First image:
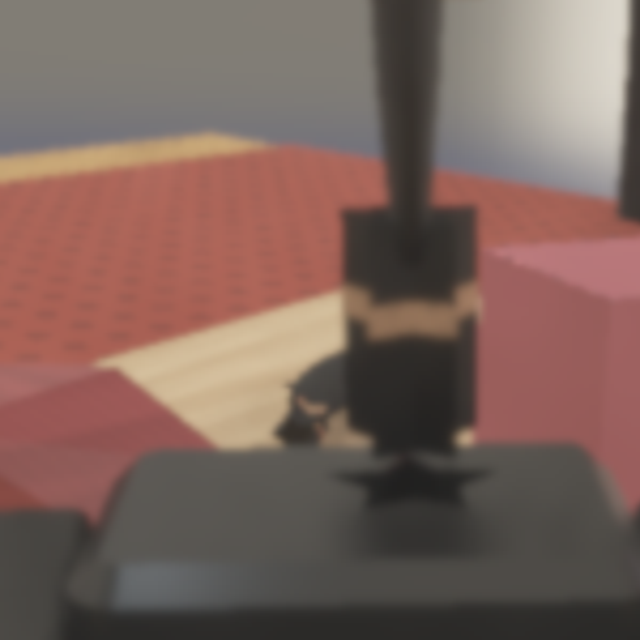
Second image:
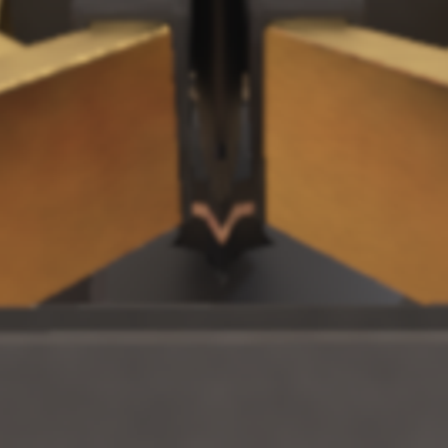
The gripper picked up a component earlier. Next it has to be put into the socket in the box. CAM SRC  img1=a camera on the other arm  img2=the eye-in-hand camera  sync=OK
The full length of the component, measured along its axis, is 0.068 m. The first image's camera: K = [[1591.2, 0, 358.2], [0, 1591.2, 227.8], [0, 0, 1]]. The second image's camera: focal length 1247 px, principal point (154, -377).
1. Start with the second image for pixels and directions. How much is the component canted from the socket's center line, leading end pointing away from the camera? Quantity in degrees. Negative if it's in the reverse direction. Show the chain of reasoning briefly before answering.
If it were straight, the component would be seen about 20° from end-on
It's seen about 25° from end-on
Its rear end leans 25 - 20 = 5° away from the camera, so its leading end points toward the camera
Final answer: -5

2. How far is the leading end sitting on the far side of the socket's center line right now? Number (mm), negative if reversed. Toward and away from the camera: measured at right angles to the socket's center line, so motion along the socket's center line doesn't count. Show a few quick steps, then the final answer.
The second image: leading end at (221, 234), socket at (222, 226)
The first image: leading end at (412, 438), socket at (412, 481)
Let g be the gap along the axis, d the offset away from the second image's camera, and s the offset to the right in the second image
s ≈ -0.1 mm
In the second image it looks -1.0 mm out along the axis: 0.35 g + 0.94 d = -1.0
In the first image it looks 3.3 mm out along the axis: 0.94 g - 0.33 d - 0.01 s = 3.3
Solving: g = 2.8 mm, d = -2.1 mm
Final answer: -2.1

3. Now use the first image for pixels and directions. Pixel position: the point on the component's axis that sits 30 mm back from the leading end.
(407, 52)

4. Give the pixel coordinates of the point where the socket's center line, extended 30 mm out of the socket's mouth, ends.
(407, 89)

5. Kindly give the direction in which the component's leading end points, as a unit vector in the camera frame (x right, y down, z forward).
[0.02, 0.96, 0.27]

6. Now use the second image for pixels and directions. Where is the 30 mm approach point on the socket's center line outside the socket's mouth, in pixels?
(219, 120)

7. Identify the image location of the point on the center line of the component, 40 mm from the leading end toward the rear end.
(218, 50)

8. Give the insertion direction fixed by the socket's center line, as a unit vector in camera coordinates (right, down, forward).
[0.05, 0.72, 0.69]

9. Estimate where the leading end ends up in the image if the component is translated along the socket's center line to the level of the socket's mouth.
(221, 243)

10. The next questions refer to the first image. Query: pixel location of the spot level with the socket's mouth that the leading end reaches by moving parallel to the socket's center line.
(413, 472)

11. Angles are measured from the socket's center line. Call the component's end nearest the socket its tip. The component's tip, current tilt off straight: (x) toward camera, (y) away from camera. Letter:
y

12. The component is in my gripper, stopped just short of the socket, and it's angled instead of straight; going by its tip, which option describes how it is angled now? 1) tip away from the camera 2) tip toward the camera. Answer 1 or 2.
1

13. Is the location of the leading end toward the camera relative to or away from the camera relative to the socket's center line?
away
